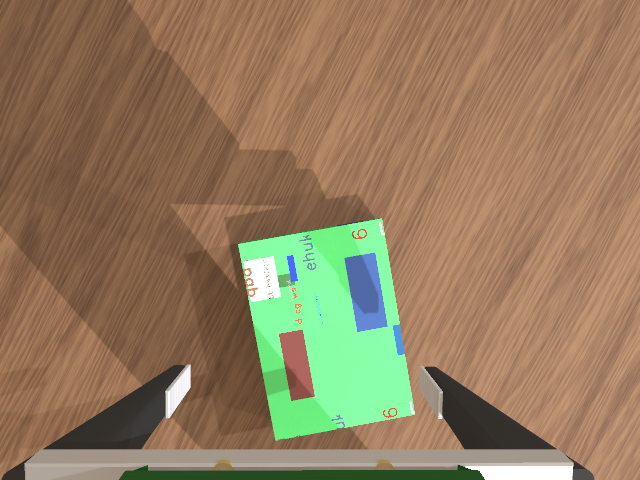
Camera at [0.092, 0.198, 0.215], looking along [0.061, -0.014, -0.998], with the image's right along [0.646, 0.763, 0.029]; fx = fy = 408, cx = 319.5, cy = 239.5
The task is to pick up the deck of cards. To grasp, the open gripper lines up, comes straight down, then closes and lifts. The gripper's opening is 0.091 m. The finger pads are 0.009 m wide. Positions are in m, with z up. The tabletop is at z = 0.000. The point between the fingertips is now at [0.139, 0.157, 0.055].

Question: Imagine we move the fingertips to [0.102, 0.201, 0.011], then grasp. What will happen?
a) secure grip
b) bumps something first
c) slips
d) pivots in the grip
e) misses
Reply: c

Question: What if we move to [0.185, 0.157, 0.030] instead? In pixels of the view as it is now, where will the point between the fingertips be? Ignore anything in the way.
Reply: [369, 427]

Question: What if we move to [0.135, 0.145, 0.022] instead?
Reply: [282, 357]

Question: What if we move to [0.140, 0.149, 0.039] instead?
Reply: [294, 374]

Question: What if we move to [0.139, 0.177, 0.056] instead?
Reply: [344, 344]
